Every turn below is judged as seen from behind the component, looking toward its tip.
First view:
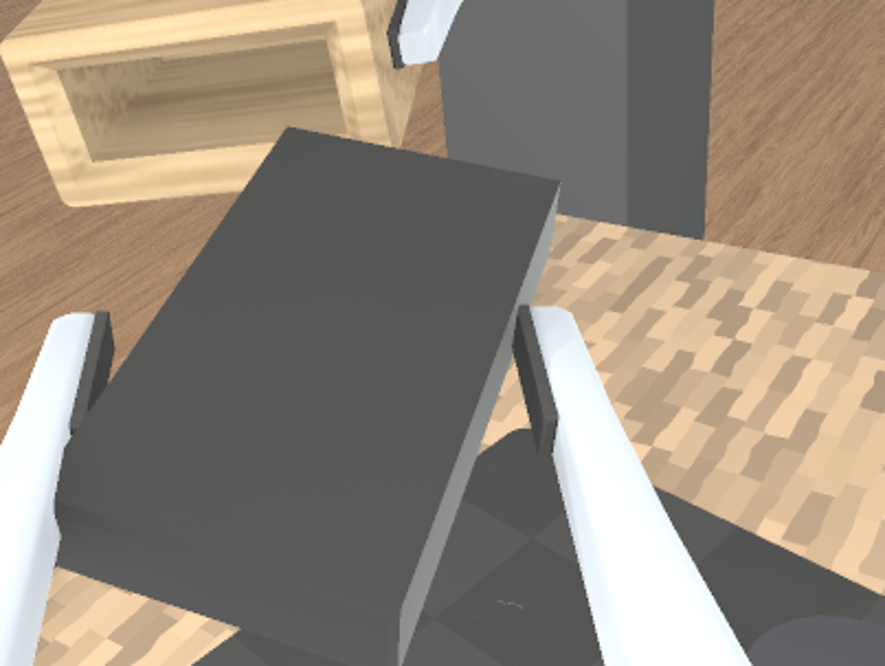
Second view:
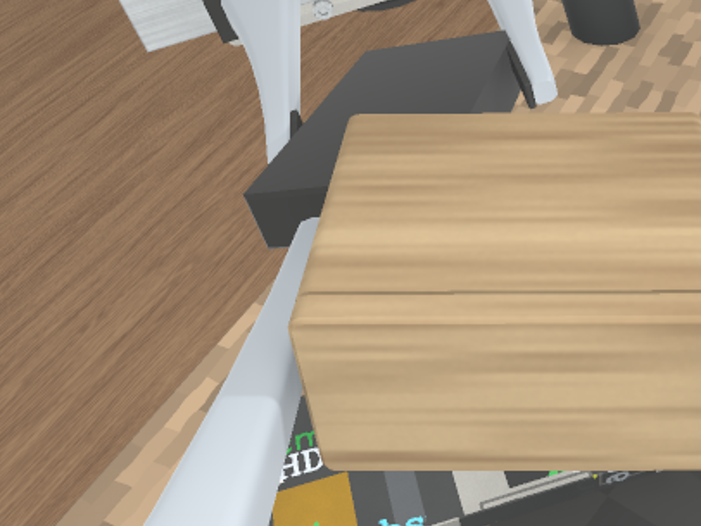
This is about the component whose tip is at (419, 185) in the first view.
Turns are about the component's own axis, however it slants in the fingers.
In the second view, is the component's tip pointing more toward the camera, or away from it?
toward
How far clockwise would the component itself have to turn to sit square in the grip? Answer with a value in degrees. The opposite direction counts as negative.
1
